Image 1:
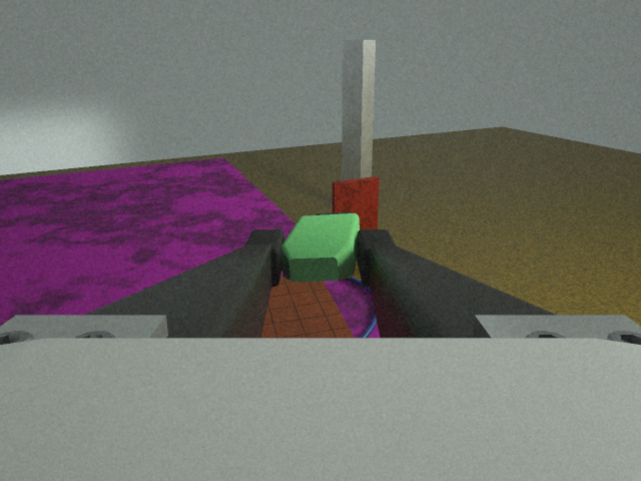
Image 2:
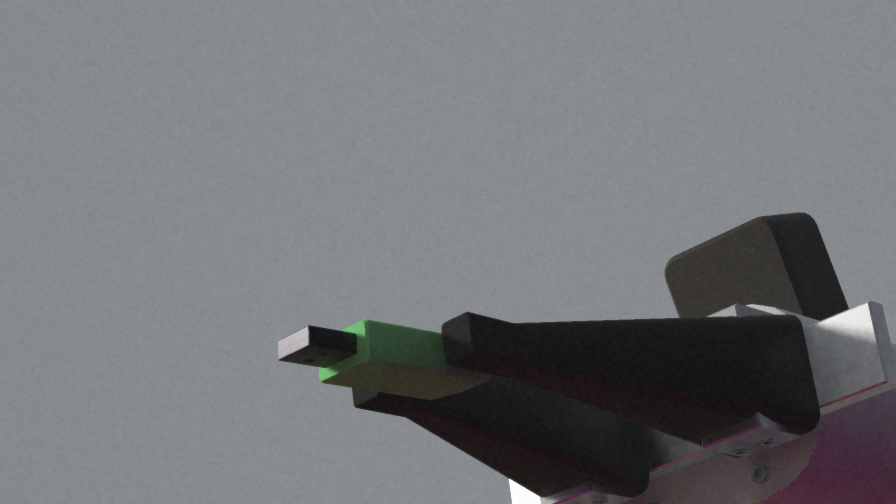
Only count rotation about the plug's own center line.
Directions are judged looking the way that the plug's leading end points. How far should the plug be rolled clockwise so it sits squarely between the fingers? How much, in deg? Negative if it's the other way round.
5
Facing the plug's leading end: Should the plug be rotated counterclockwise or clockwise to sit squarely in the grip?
Counterclockwise
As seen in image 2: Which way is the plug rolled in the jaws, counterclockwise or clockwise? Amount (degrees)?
Clockwise, 5 deg
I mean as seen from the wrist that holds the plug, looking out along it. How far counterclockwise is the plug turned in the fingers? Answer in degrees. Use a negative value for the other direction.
5
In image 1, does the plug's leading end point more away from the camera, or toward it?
Away
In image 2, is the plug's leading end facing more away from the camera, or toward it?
Toward
